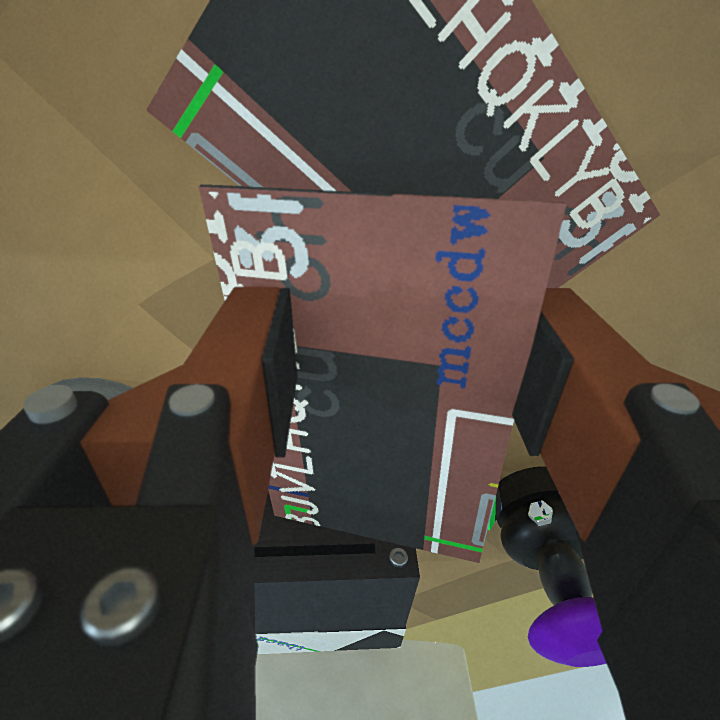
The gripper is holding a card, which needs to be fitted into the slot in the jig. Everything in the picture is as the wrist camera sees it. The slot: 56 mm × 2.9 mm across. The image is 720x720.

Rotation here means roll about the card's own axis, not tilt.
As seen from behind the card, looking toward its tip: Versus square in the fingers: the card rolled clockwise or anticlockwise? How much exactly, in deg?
16° clockwise

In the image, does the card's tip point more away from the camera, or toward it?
away

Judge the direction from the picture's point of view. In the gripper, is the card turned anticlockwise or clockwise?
clockwise
